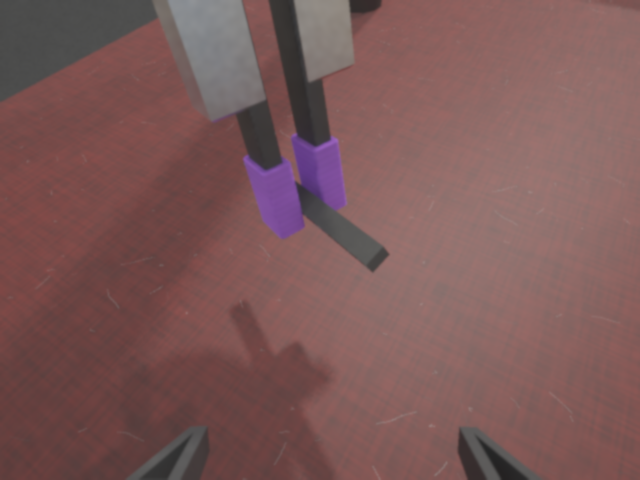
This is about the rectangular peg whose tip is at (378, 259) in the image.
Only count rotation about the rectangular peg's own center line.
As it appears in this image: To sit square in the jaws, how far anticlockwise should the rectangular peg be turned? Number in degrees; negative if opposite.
-24
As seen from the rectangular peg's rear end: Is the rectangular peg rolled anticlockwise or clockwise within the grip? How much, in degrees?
24° clockwise
